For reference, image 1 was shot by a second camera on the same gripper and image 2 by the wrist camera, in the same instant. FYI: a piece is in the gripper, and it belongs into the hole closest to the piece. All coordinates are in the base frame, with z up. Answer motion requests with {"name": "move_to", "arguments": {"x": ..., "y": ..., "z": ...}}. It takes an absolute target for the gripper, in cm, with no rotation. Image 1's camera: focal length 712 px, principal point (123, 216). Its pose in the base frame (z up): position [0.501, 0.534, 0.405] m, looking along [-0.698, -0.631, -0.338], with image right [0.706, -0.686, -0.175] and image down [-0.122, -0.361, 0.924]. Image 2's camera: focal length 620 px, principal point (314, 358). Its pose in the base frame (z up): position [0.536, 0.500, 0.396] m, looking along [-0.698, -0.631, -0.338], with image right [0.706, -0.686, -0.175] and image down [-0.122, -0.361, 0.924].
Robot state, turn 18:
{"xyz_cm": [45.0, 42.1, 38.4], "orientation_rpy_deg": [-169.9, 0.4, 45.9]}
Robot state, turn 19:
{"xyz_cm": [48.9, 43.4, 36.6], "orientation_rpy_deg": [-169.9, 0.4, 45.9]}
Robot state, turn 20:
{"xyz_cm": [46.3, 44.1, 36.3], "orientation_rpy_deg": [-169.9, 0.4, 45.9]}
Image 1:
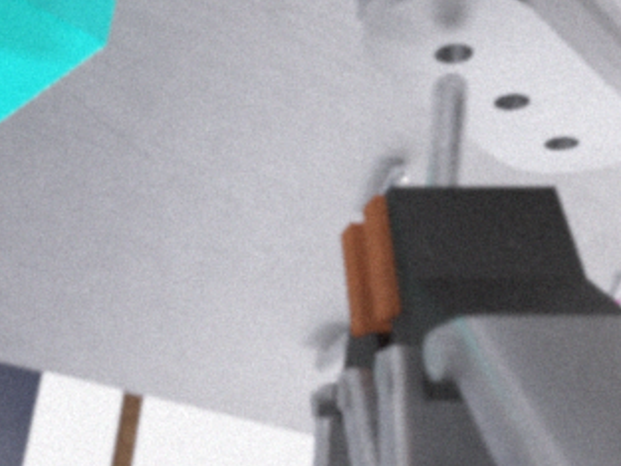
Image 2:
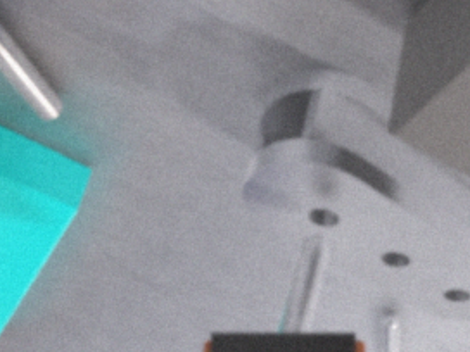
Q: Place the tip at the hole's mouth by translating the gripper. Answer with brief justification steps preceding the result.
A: Now at [46.3, 44.1, 36.3]
Move by [0.0, -0.1, -0.4]
x: 46.3 + 0.0 = 46.3
y: 44.1 - 0.1 = 44.0
z: 36.3 - 0.4 = 35.9
Answer: {"name": "move_to", "arguments": {"x": 46.3, "y": 44.0, "z": 35.9}}
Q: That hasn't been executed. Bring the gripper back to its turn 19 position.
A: {"name": "move_to", "arguments": {"x": 48.9, "y": 43.4, "z": 36.6}}
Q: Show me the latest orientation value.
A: [-169.9, 0.4, 45.9]
